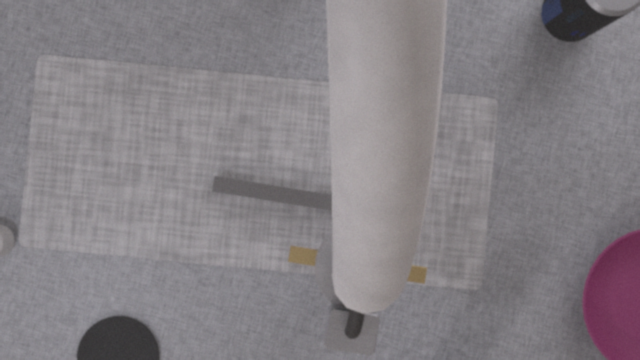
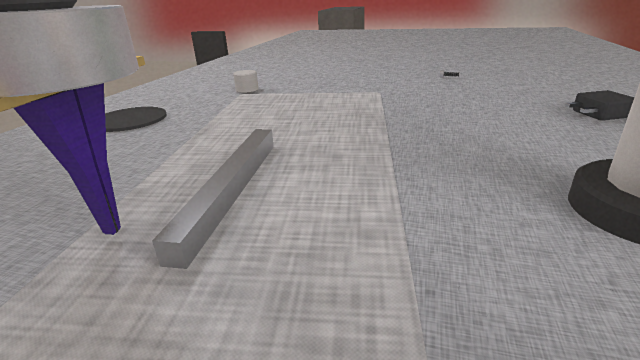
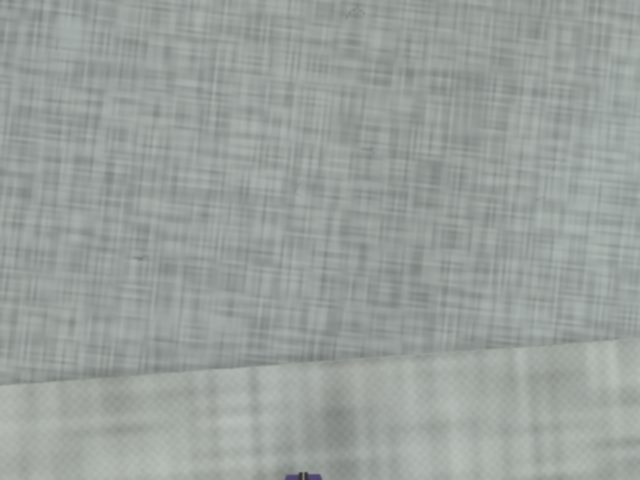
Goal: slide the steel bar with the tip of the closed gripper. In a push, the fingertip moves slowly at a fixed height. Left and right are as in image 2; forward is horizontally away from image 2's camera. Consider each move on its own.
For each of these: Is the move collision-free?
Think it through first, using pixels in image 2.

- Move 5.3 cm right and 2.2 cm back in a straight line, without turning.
Path of the gripper's tip: [112, 231] to [181, 251]
Height above the table: 0.6 cm to 0.6 cm
After 4.3 cm, a finger hits the steel bar at [163, 228].
Answer: No.

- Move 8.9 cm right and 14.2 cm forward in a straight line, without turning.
Path of the gripper's tip: [112, 231] to [272, 144]
Height above the table: 0.6 cm to 0.6 cm
After 10.8 cm, a finger hits the steel bar at [232, 154].
Answer: No.

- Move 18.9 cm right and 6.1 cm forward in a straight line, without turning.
Path of the gripper's tip: [112, 231] to [385, 179]
Height above the table: 0.6 cm to 0.6 cm
After 4.6 cm, a finger hits the steel bar at [188, 201].
Answer: No.
